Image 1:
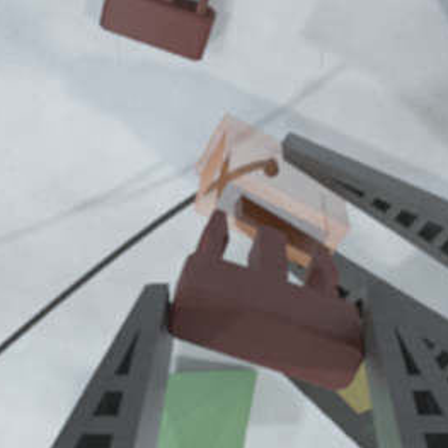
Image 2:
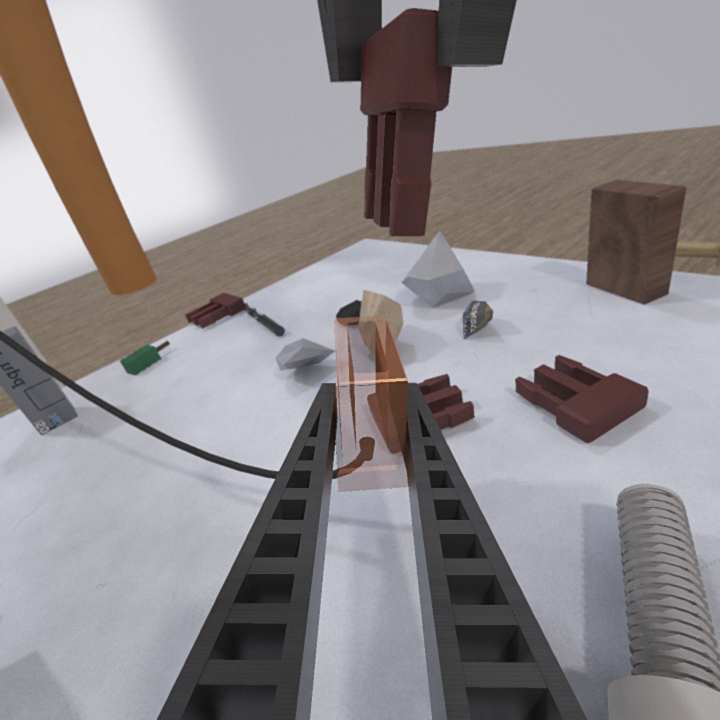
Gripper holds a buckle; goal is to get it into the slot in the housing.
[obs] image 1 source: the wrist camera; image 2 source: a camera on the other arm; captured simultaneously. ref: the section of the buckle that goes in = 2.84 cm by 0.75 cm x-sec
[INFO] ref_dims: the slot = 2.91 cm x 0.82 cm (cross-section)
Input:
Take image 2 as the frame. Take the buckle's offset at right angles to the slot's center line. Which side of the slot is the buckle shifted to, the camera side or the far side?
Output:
The far side, 6.7 mm.
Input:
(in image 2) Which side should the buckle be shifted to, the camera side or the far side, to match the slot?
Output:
The camera side, 6.7 mm.
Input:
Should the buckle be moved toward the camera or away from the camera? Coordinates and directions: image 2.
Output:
toward the camera
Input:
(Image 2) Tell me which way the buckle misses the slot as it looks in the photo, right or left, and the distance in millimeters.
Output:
Right, 6.3 millimeters
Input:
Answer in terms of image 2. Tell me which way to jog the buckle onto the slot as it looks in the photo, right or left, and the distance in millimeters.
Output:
Left, 6.3 millimeters
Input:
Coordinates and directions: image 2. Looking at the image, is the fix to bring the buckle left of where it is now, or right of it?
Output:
The fix is to bring it left.
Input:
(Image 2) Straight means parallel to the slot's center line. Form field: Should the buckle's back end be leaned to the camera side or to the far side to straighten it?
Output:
The back end should be leaned 2° to the camera side.
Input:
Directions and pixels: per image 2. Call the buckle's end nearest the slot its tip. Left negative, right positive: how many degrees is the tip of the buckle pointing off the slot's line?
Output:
-3°
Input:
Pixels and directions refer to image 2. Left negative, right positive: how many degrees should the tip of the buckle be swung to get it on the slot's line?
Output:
3°
